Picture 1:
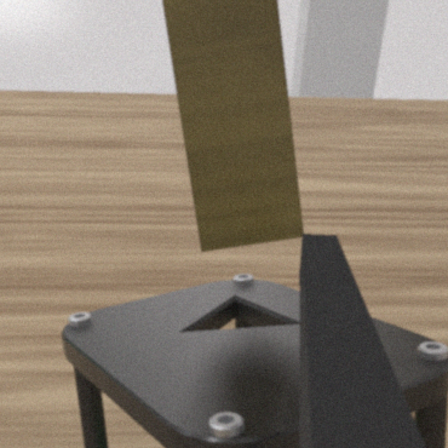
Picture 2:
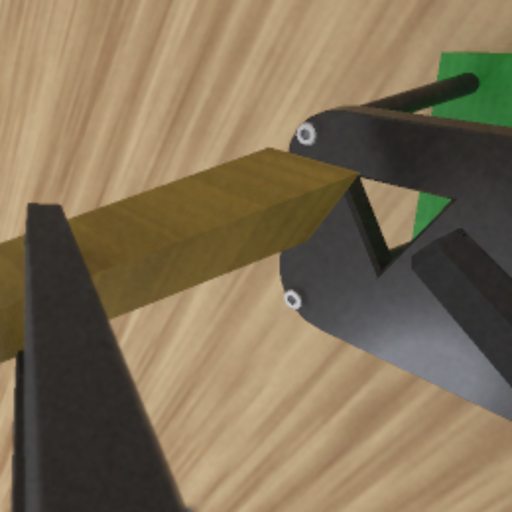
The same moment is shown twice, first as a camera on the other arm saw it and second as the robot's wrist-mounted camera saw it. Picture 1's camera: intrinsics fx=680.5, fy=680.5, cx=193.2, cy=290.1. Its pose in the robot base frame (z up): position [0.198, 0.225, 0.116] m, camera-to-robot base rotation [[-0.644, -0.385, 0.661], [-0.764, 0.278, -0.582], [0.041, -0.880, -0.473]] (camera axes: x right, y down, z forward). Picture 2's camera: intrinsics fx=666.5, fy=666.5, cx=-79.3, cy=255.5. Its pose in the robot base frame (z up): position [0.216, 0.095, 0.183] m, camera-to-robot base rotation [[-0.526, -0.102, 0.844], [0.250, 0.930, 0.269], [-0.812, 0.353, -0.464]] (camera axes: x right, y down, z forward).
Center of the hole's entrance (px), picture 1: [239, 316]
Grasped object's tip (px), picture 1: [250, 238]
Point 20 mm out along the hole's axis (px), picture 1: [233, 212]
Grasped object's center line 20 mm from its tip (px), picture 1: [237, 136]
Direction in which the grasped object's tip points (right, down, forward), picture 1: [0.15, 0.95, 0.28]
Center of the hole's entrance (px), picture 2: [386, 216]
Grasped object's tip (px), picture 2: [310, 187]
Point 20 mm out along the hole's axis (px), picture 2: [306, 246]
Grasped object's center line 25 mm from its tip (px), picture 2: [197, 230]
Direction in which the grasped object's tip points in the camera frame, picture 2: [0.92, -0.32, 0.20]
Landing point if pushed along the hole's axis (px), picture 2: [360, 170]
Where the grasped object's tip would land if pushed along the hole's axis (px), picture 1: [253, 299]
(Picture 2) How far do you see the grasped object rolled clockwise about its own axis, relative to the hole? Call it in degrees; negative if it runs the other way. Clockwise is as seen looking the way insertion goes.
1
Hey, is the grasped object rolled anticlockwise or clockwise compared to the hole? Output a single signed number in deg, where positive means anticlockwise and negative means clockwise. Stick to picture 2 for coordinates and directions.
-1
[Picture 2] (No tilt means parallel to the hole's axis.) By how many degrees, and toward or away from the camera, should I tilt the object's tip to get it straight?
5 degrees, away from the camera.
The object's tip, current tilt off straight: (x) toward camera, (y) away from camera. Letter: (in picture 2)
x
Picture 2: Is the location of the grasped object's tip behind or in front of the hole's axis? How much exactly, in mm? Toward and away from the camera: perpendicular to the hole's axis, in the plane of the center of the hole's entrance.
0.9 mm behind
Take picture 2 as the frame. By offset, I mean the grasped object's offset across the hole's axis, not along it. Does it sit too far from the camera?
Yes.
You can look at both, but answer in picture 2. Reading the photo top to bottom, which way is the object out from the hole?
Toward the top
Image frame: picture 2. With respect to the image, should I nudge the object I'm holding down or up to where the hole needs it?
down
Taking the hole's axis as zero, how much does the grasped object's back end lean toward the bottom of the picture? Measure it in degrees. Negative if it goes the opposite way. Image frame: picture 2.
1
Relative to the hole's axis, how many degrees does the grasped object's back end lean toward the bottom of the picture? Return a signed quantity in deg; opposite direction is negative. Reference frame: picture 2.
1
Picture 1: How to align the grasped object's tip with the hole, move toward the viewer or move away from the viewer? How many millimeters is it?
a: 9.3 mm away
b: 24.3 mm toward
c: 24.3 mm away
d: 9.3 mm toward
d
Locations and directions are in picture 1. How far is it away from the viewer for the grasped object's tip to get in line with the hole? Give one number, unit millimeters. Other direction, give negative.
-9.3
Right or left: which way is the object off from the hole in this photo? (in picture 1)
It's off to the right.
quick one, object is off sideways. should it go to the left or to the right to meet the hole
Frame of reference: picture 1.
to the left
